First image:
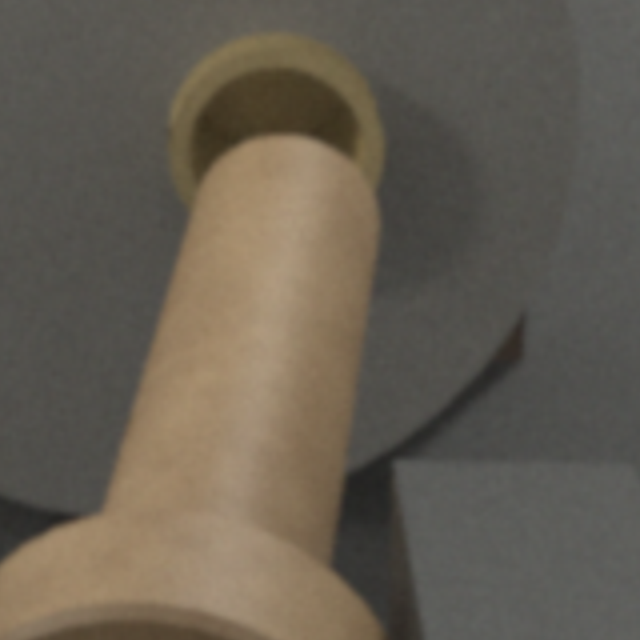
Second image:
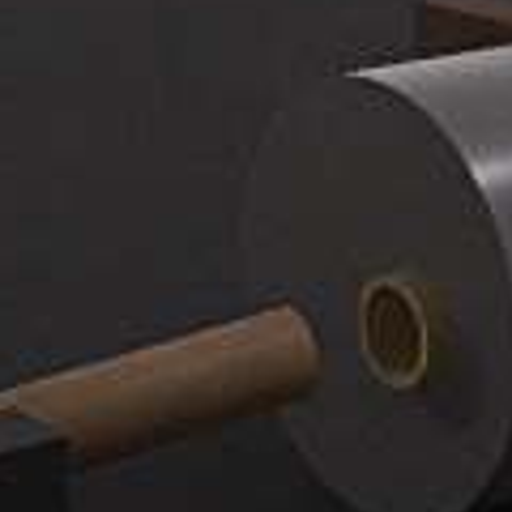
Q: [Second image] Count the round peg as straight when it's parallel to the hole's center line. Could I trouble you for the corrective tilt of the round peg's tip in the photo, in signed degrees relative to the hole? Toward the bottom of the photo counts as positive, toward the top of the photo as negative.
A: +2°
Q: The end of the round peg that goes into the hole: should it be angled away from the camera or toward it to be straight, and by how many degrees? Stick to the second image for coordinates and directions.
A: Away from the camera, 9°
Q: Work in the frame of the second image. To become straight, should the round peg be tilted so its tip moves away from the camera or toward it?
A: It should be tilted so its tip moves away from the camera.
